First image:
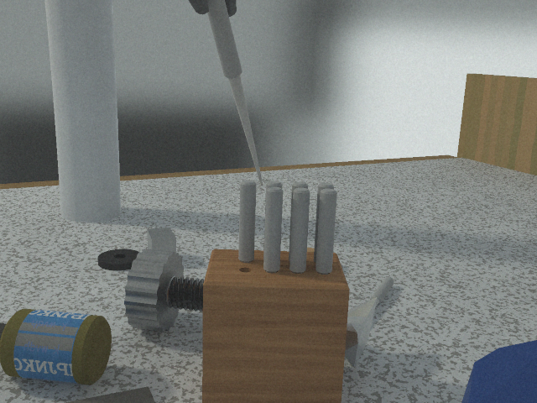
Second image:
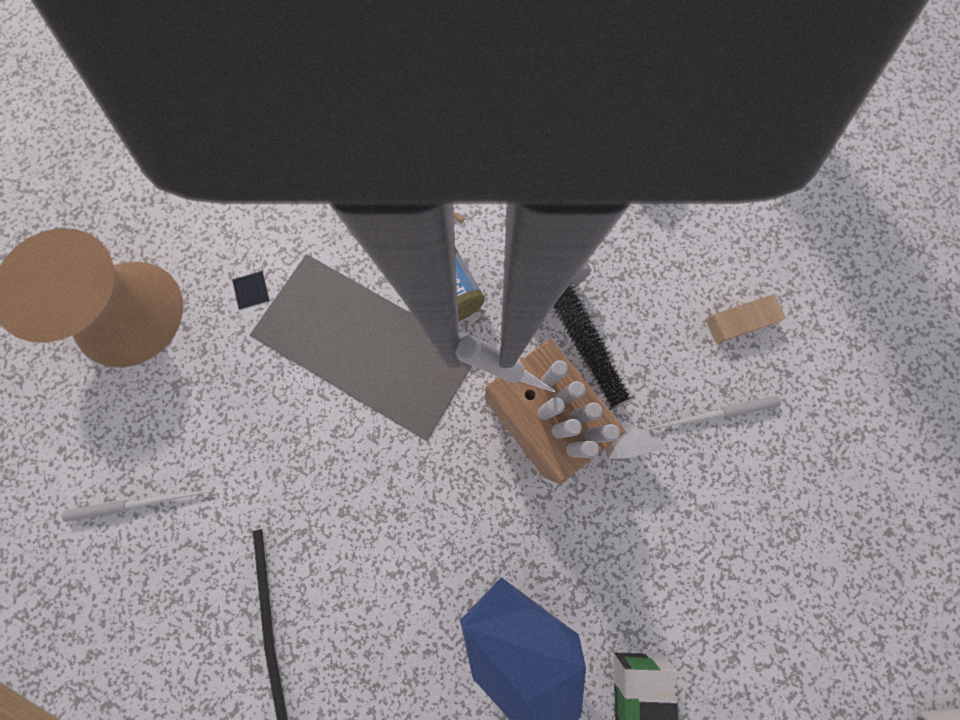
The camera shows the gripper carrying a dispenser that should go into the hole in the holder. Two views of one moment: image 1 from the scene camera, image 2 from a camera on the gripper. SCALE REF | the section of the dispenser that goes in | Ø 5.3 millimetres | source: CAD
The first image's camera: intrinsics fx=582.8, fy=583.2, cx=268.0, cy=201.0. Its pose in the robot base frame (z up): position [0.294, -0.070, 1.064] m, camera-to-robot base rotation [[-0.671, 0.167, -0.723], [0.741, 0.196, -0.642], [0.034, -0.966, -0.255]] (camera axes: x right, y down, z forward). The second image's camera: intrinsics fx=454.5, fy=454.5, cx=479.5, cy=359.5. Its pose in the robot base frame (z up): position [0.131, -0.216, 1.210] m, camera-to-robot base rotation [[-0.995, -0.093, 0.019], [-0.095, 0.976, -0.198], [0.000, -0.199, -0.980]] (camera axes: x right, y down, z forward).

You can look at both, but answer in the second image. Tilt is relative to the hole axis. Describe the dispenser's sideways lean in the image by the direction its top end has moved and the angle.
Left, 23°
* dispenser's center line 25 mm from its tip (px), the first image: (249, 138)
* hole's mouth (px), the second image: (530, 394)
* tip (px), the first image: (262, 185)
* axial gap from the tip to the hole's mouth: 41 mm
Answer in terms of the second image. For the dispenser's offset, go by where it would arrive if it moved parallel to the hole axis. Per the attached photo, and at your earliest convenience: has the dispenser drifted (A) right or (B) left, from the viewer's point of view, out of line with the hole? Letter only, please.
A
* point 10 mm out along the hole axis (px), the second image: (532, 392)
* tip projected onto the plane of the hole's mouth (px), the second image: (542, 400)
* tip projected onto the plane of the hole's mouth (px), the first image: (259, 267)
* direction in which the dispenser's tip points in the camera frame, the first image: [0.21, 0.81, 0.54]
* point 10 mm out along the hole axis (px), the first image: (245, 250)
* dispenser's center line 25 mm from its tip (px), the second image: (538, 383)
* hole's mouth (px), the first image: (245, 269)
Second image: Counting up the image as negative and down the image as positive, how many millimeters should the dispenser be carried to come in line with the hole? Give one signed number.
-3 mm
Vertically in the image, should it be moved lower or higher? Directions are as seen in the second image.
Higher
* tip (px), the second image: (553, 391)
